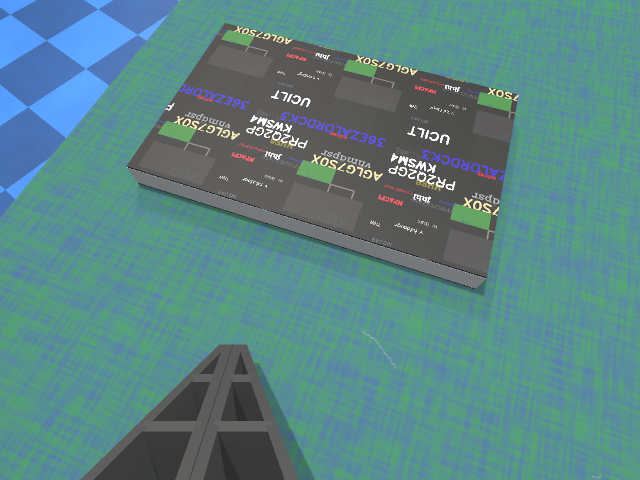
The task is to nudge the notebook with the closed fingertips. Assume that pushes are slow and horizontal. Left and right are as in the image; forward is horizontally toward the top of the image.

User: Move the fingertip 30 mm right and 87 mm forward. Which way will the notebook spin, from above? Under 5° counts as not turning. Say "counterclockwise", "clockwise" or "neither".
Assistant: neither
